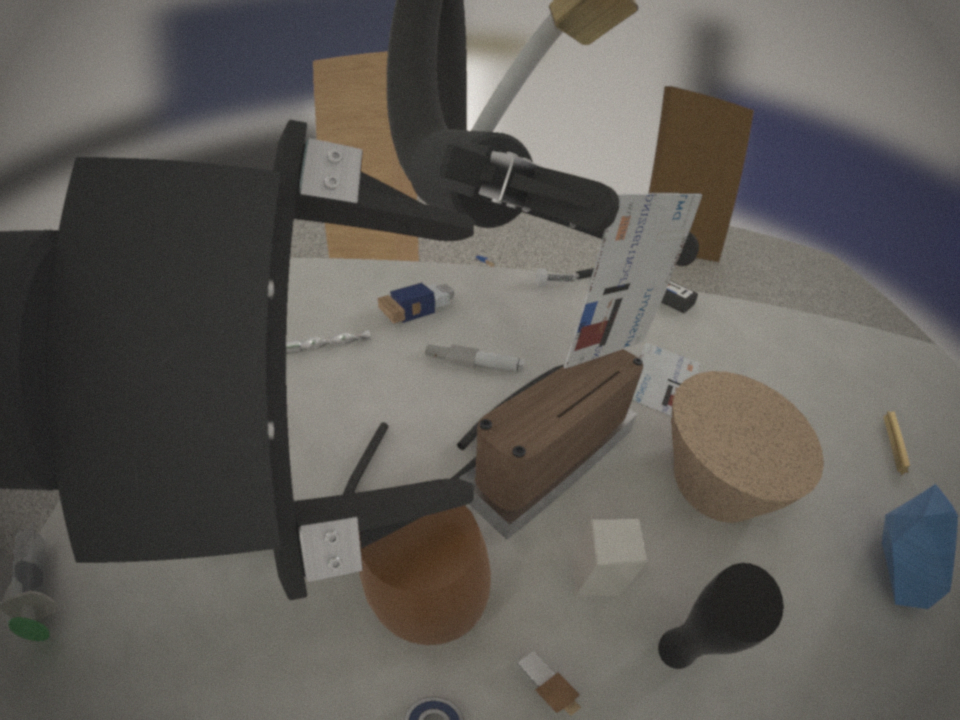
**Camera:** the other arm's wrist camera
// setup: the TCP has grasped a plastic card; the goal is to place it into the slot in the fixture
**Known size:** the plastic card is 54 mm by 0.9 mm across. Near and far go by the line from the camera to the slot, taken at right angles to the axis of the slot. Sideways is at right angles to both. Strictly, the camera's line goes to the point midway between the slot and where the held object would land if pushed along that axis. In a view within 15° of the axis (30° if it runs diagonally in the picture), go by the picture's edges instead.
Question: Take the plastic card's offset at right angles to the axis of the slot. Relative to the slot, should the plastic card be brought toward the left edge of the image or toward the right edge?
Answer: It should be brought toward the left edge.
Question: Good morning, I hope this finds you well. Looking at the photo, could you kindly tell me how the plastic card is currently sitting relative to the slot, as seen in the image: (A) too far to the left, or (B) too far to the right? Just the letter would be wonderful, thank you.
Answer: B
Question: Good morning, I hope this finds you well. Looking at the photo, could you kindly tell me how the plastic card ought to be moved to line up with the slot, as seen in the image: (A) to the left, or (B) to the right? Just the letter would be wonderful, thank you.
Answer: A
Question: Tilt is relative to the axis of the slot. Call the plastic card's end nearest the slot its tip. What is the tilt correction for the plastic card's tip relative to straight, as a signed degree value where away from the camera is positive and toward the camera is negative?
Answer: -6°
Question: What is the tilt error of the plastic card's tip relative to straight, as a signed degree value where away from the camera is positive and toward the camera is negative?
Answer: +6°
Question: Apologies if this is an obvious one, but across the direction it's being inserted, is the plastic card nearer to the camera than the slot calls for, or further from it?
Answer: further
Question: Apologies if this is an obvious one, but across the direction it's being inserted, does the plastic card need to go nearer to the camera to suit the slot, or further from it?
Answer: nearer
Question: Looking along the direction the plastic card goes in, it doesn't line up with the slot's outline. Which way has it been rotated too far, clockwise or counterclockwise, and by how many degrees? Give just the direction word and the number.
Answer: clockwise 15
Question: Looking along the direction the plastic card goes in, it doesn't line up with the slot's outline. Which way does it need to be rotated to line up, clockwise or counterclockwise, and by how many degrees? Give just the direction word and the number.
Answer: counterclockwise 15
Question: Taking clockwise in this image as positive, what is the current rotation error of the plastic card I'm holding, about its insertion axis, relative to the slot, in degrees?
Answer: +15°
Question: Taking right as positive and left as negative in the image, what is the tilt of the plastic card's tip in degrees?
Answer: -5°
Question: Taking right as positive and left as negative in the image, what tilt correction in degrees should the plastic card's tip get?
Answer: 5°
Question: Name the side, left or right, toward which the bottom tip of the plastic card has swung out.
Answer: left
